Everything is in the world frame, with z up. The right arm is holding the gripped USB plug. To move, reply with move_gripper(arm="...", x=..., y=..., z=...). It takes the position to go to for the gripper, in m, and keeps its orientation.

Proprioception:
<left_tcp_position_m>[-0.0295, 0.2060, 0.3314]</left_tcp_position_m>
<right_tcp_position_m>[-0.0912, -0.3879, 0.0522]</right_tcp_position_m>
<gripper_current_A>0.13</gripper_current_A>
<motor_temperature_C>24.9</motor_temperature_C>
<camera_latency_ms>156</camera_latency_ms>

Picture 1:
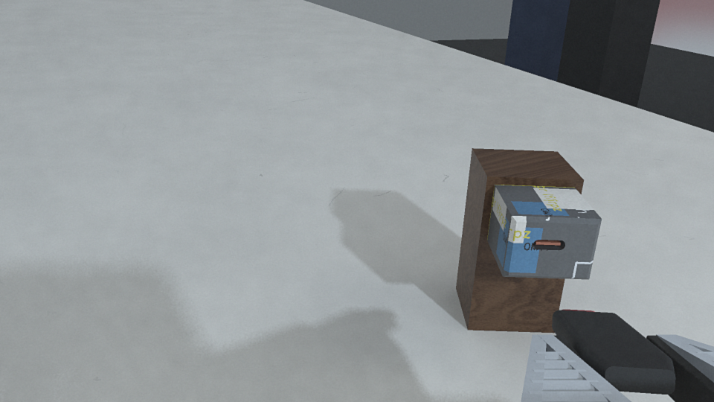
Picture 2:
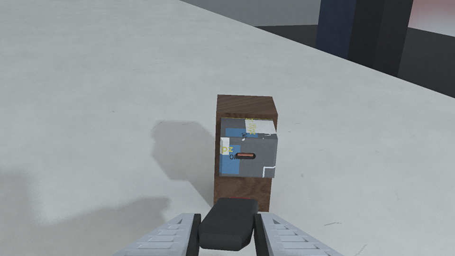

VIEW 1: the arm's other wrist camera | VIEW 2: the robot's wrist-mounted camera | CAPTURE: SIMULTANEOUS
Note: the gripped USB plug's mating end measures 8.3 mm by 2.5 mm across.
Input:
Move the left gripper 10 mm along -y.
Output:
move_gripper(arm="left", x=-0.0295, y=0.1960, z=0.3314)
